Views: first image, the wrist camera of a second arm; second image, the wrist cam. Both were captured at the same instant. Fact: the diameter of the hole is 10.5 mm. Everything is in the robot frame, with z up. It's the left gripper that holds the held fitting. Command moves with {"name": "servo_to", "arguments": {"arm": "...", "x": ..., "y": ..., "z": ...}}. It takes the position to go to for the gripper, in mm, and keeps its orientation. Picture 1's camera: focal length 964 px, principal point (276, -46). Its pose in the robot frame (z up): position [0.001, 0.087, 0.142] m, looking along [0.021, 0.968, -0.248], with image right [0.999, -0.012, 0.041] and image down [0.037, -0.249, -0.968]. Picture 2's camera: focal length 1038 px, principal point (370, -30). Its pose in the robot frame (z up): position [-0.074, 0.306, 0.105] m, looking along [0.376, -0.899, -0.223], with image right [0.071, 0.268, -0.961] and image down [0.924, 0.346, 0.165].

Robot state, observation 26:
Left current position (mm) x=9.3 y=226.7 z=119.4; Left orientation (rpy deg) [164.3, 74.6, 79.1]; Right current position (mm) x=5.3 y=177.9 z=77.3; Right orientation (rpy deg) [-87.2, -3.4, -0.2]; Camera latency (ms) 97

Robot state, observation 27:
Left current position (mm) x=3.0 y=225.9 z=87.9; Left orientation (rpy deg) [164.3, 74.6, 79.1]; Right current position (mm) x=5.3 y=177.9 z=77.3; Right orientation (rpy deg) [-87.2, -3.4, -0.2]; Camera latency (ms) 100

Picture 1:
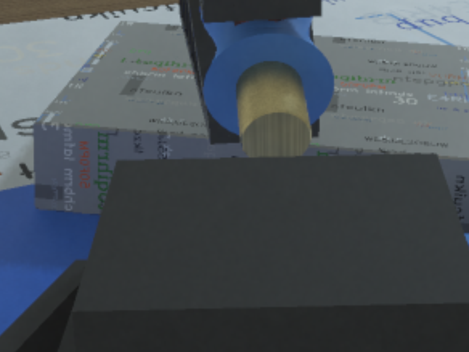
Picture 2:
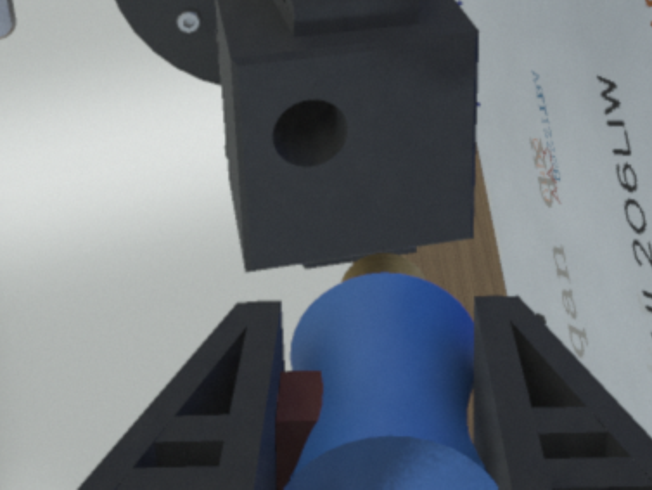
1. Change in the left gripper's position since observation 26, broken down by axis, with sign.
x=-6.3 y=-0.8 z=-31.5
